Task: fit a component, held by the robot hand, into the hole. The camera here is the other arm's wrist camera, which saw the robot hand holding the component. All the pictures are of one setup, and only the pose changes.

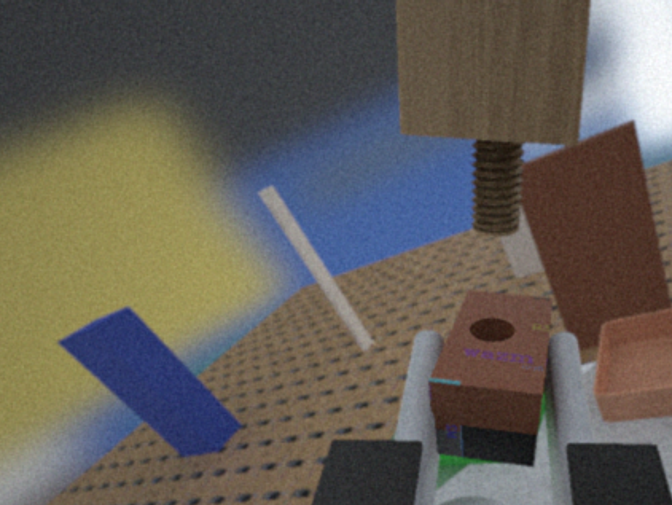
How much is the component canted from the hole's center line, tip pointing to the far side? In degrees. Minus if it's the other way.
0
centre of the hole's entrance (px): (492,329)

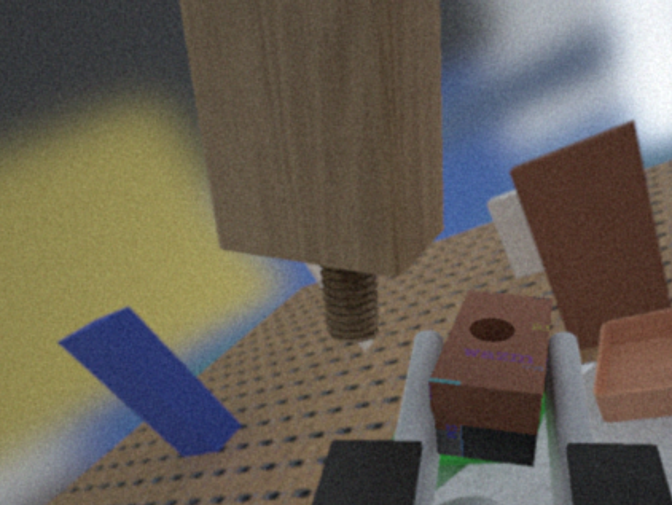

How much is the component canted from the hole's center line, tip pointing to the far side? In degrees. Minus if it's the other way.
-3
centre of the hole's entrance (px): (492,329)

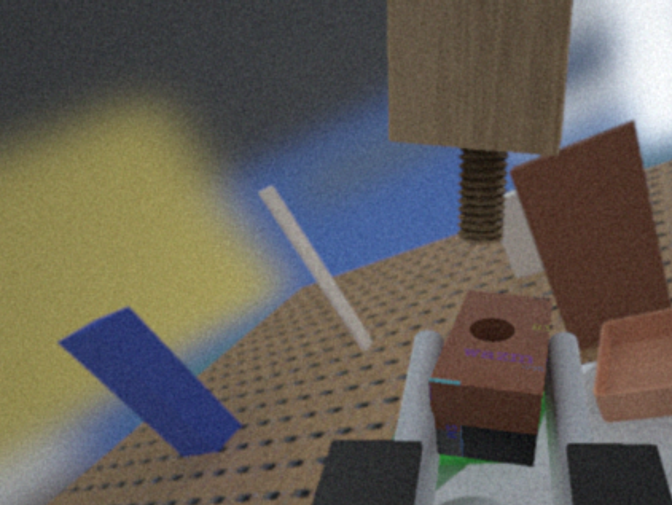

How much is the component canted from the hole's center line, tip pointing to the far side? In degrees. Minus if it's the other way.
-3
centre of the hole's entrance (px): (492,329)

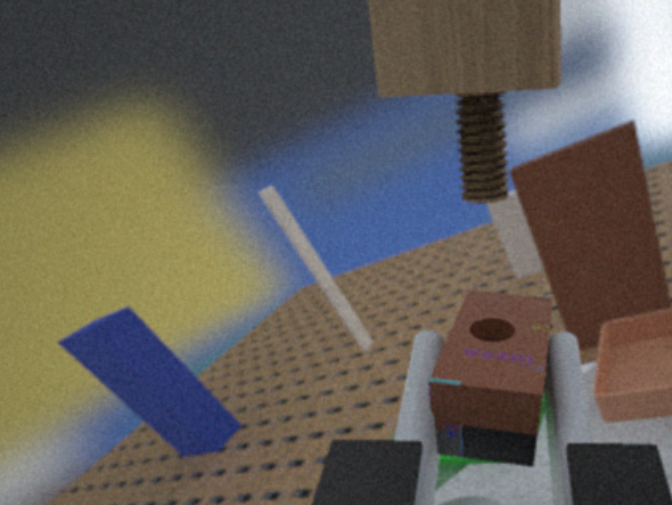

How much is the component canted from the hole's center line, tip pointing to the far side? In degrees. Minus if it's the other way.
-3
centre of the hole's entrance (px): (492,329)

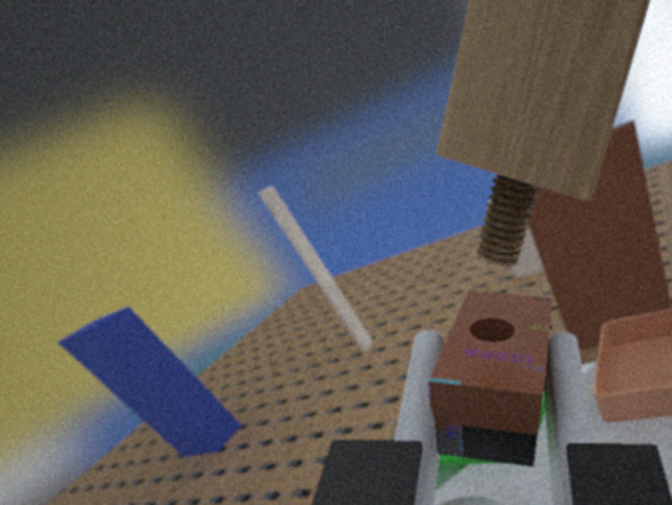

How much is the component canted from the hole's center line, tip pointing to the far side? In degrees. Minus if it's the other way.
-5
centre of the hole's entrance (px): (492,329)

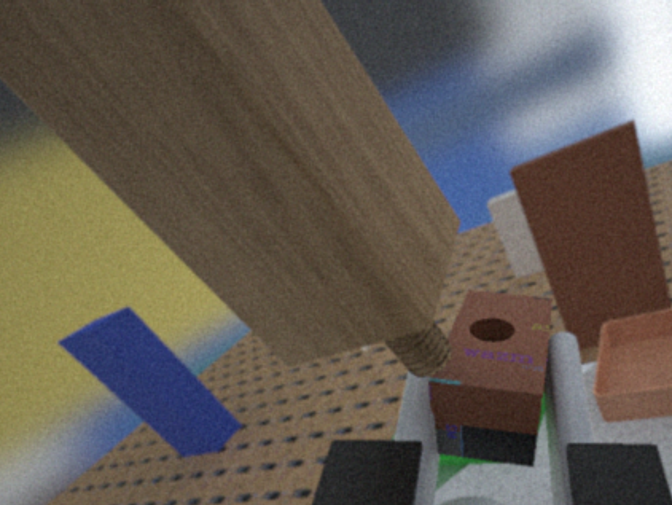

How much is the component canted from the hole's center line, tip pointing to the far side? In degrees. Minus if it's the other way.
9
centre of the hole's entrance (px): (492,329)

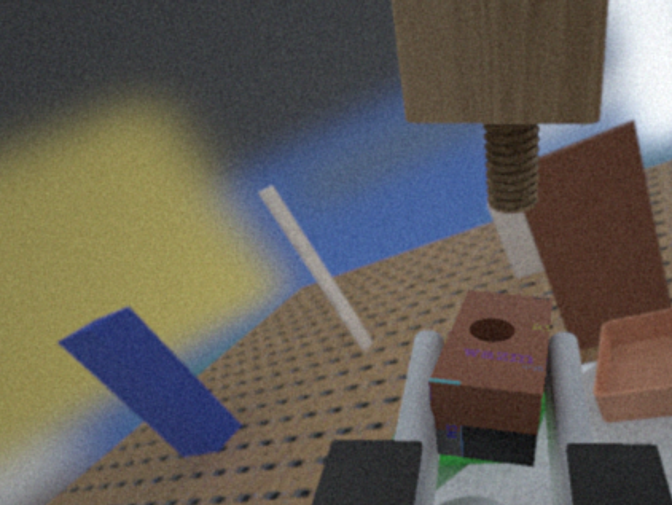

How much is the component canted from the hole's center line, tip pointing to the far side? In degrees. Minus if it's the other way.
10
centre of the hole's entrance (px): (492,329)

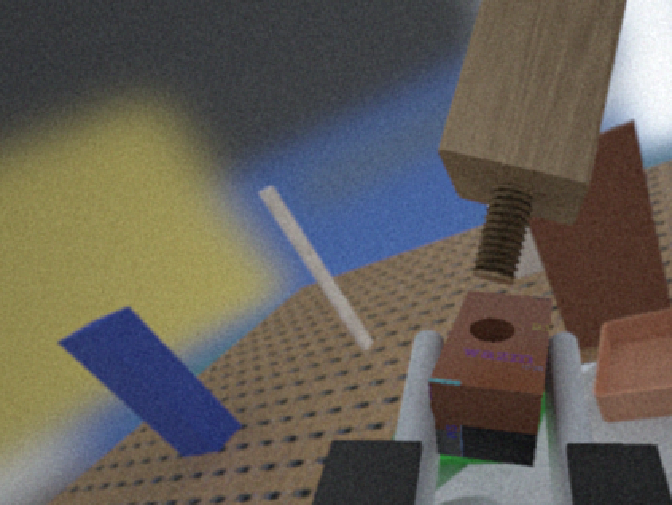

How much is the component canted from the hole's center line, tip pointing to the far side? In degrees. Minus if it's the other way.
-32
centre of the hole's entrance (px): (492,329)
